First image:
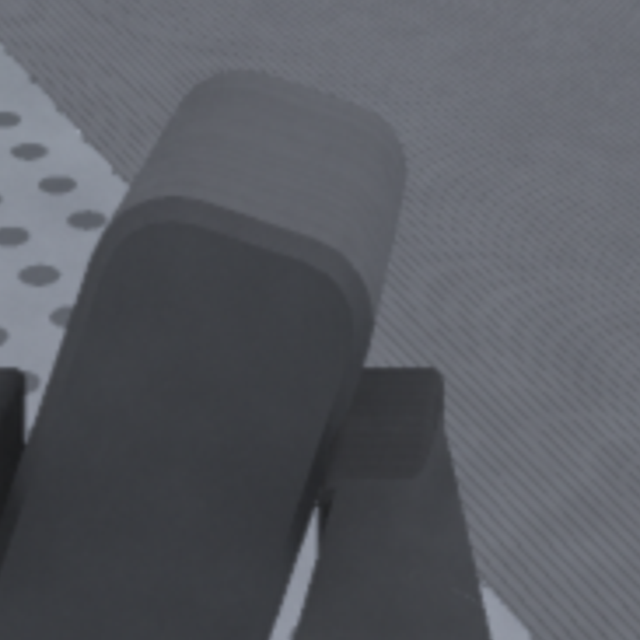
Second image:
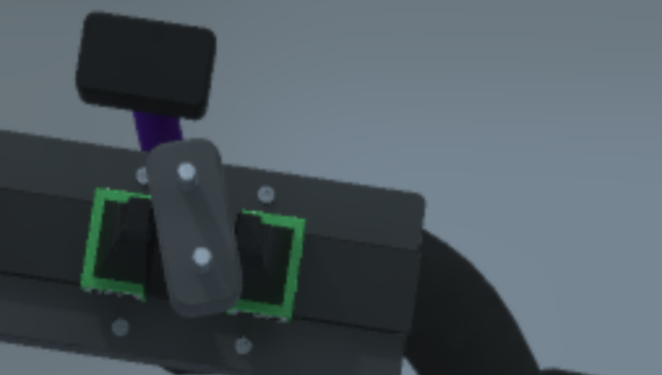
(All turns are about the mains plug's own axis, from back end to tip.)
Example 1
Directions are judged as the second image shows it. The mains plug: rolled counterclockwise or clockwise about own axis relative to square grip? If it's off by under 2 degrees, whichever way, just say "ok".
Counterclockwise

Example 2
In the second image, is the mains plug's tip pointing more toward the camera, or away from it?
Toward

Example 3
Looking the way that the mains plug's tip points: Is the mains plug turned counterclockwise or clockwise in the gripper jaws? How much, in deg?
Clockwise, 18.9 degrees

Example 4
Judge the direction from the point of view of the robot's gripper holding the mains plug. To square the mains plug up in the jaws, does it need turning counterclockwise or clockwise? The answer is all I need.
Counterclockwise

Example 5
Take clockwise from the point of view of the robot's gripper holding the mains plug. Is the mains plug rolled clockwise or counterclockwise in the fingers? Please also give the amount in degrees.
Clockwise, 18.9 degrees
